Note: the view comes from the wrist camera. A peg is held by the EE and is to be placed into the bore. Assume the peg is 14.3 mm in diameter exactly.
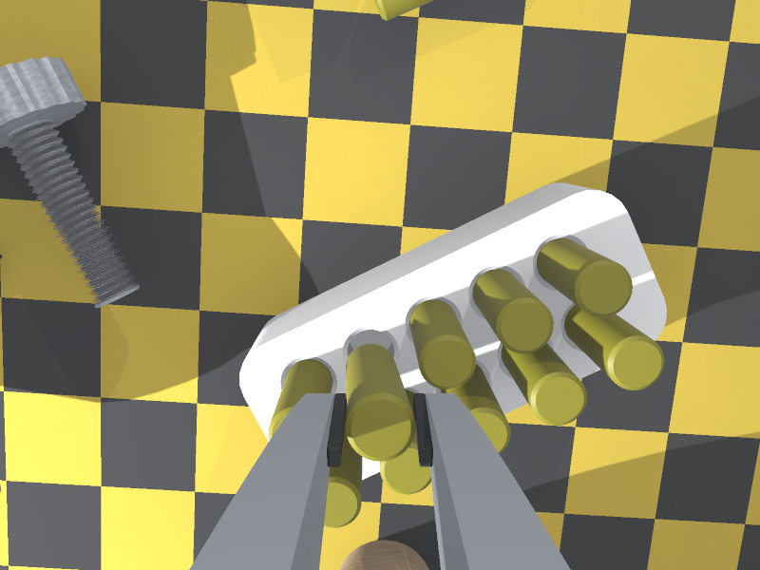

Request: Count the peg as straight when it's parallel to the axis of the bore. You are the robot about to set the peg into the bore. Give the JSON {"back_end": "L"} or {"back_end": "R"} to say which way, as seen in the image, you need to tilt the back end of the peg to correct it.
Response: {"back_end": "L"}

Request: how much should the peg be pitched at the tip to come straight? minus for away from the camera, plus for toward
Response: +5.9°

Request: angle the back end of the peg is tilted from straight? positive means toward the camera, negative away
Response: +5.9°
